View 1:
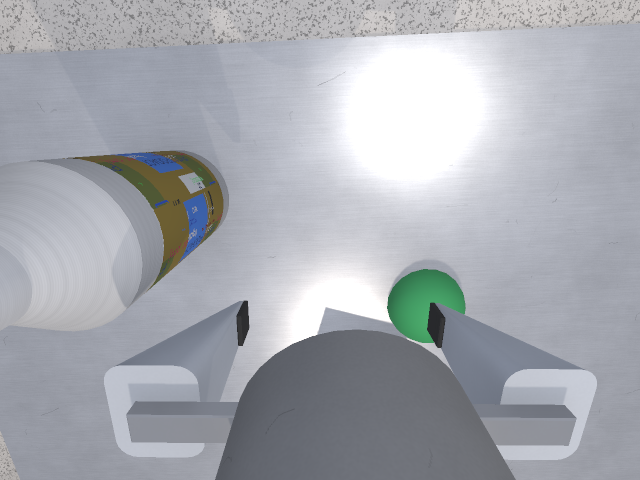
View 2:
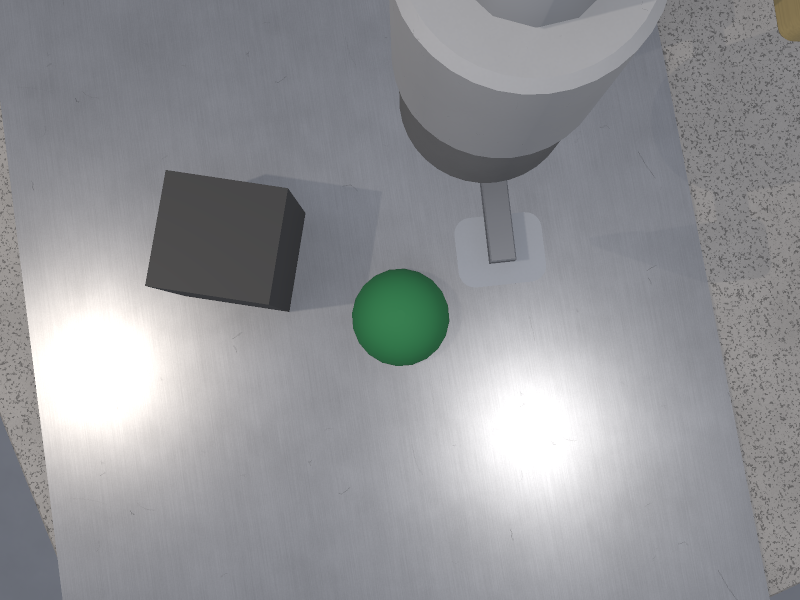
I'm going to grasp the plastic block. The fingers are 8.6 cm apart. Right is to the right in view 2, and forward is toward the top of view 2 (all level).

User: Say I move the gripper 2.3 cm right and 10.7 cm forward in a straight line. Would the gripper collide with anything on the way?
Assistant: Yes
